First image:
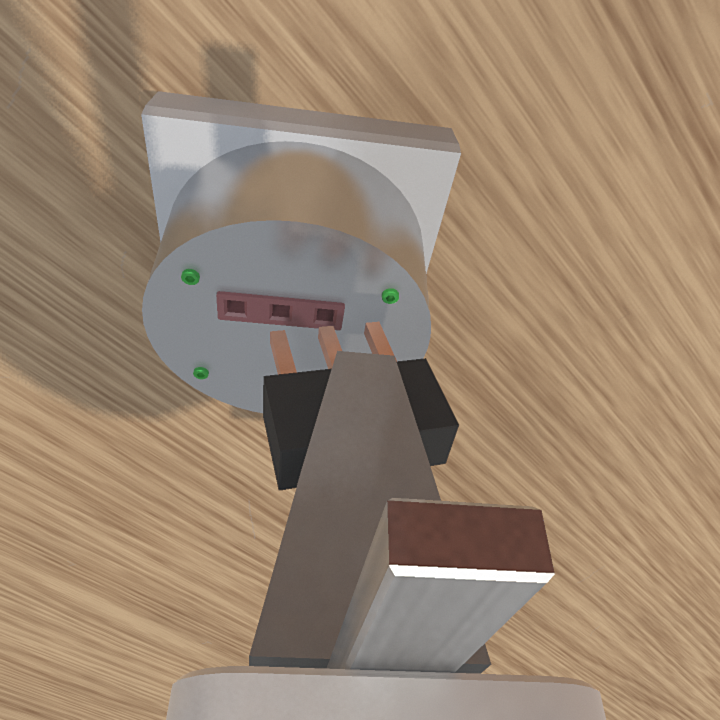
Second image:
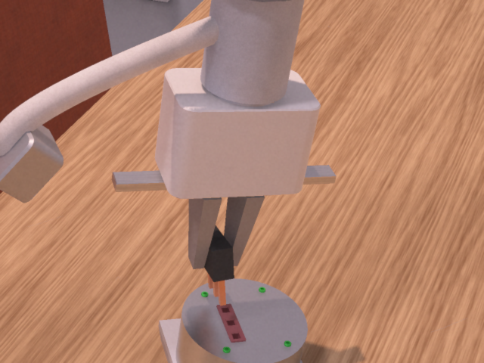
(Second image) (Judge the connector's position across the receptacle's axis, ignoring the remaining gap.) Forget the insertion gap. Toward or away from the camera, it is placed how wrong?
Too far away from the camera
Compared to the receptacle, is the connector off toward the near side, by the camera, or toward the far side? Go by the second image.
Toward the far side, 7.9 mm.
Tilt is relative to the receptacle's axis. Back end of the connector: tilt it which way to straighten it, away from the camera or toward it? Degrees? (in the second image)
Toward the camera, 11°
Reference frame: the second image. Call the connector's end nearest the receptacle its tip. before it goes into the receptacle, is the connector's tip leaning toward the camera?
yes
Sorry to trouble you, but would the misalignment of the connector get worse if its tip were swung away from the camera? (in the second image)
No
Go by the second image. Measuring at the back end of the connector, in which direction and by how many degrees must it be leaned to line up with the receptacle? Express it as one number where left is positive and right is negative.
-12°
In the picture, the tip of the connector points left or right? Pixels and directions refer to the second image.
right
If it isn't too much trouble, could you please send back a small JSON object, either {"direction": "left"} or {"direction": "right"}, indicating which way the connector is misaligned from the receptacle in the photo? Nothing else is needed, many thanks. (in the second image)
{"direction": "left"}
